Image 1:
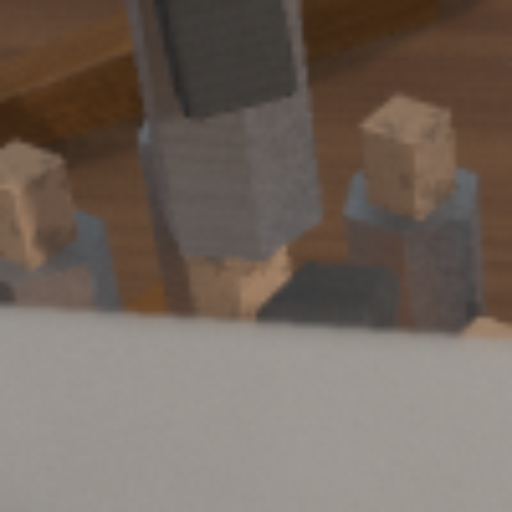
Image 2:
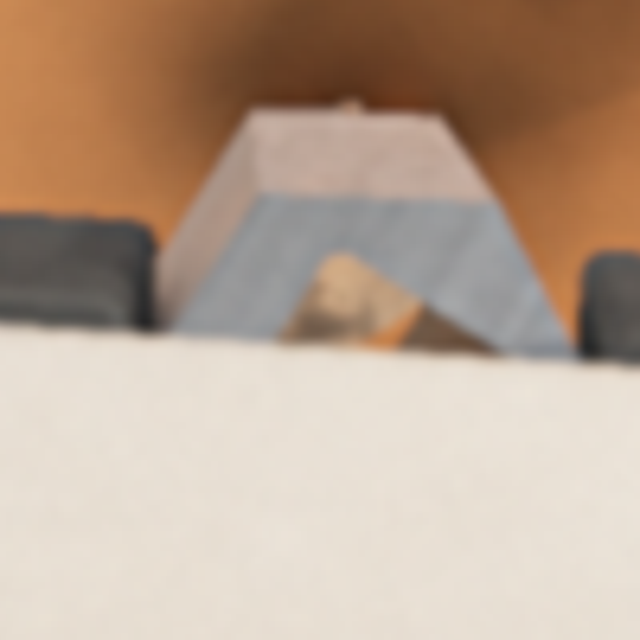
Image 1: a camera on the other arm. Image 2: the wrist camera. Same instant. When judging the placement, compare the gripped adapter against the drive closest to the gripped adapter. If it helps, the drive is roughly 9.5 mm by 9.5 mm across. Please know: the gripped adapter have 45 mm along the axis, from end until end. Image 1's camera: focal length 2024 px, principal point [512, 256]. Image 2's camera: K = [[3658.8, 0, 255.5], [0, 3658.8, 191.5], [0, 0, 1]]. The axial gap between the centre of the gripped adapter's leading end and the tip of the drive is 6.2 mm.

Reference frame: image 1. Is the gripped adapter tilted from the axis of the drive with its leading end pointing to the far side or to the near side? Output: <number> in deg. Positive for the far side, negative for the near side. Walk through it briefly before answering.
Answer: Leading end at [241, 214]
10 mm back along its center line: [232, 149]
If it were straight, that would be at [231, 147]
The difference has a component of 2.3 px to the near side
At about 4.37 px/mm, that's 2.3 / 4.37 = 0.5 mm
Its rear end leans asin(0.5 / 10) = 3° that way, so its leading end points to the far side
Answer: +3
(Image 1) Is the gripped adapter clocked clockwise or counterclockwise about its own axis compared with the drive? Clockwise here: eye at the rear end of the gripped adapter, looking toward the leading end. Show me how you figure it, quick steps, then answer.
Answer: Across its leading end, its midline runs from [166, 208] to [317, 221]
Matched to the drive, that would run from [182, 190] to [303, 240]
So it's rolled about 24° counterclockwise
Answer: counterclockwise
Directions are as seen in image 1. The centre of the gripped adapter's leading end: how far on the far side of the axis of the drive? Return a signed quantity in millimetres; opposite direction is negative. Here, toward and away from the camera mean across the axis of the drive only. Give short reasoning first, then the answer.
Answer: Leading end at [241, 214], drive at [236, 250]
Gap along the axis ≈ 6.2 mm
Pushed straight on, it lands at [247, 255]
Its miss has a component of 6.3 px to the near side
Scale that way ≈ 4.52 px/mm
Offset = 6.3 / 4.52 = 1.4 mm
Answer: -1.4
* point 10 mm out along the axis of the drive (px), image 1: [226, 185]
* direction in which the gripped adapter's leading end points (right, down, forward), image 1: [0.03, 0.78, 0.62]
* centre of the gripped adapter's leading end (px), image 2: [338, 273]
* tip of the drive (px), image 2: [312, 278]
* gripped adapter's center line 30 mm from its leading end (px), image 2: [357, 350]
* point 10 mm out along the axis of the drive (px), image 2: [307, 299]
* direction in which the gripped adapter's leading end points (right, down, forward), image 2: [-0.01, -0.10, 0.99]
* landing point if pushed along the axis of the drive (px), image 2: [341, 260]
